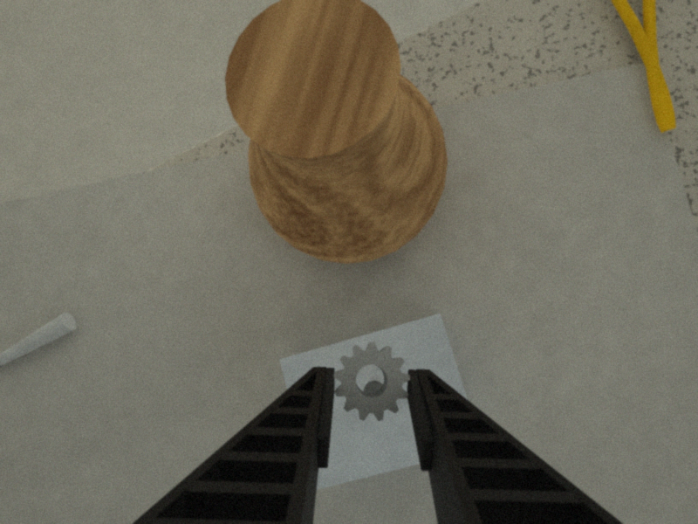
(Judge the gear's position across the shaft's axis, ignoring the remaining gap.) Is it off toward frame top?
Yes
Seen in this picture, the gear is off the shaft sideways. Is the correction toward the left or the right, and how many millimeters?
Toward the right, 1.4 mm
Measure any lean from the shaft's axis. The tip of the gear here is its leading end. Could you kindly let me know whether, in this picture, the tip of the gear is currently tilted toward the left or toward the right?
The tip is tilted toward the left.
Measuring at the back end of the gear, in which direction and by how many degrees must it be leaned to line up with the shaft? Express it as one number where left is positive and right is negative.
+7°
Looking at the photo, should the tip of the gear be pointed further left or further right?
It should be pointed further right.
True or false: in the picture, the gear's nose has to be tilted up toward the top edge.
True
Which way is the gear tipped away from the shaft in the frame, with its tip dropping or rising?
dropping
